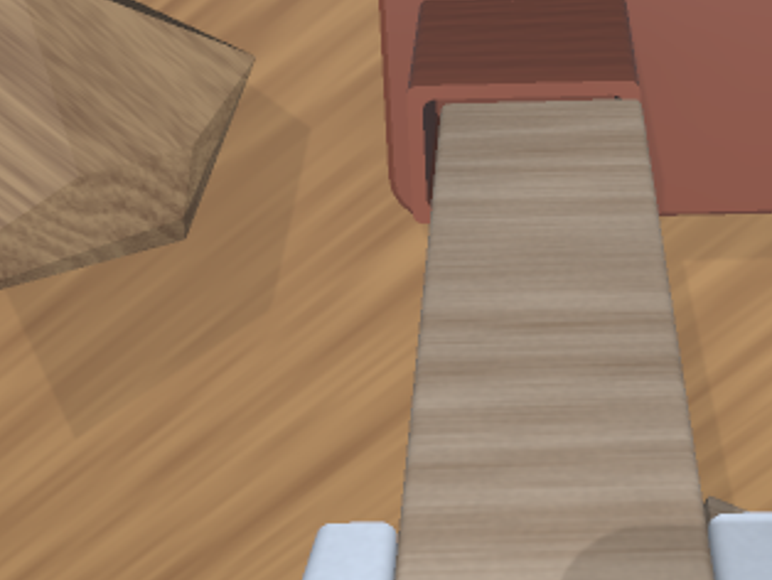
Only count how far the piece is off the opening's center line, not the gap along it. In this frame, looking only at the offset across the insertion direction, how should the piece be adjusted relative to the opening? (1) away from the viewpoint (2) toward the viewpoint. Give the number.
1
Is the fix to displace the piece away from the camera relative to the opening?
Yes
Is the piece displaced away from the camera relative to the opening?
No
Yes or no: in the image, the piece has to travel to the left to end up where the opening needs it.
Yes
